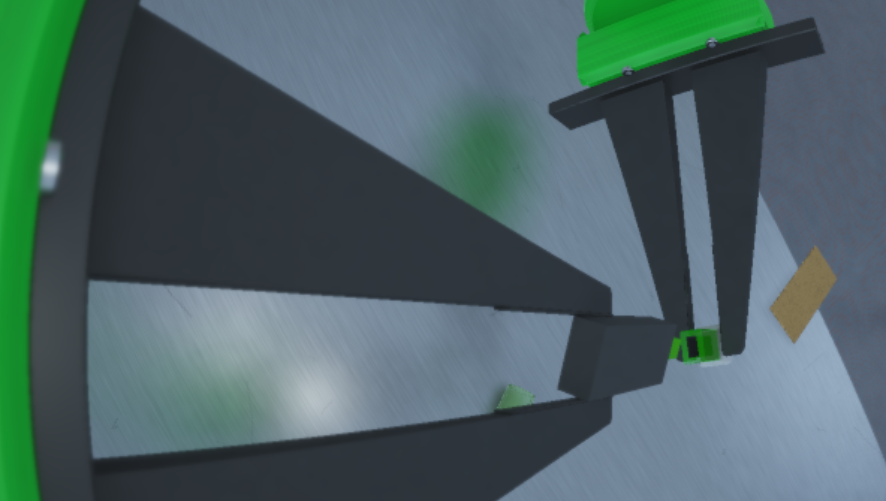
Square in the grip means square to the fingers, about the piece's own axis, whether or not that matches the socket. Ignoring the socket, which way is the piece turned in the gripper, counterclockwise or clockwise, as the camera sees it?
It's turned clockwise in the gripper.

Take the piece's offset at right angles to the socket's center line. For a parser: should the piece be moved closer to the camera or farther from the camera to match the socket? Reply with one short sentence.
It should be moved closer to the camera.

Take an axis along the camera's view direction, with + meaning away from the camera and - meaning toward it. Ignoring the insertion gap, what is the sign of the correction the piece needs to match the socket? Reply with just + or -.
-

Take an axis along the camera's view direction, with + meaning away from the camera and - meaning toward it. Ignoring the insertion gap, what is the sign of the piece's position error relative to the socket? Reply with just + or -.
+

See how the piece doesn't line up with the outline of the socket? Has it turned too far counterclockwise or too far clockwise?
clockwise

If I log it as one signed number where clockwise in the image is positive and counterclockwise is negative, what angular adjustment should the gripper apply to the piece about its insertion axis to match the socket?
-24°

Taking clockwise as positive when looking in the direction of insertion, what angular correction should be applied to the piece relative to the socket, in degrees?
-24°

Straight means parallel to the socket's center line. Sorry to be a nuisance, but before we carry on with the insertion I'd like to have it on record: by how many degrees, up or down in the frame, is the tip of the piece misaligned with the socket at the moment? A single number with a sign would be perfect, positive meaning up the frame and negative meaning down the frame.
+2°

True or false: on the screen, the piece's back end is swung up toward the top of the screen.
False

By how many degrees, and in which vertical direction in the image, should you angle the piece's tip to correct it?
2° down
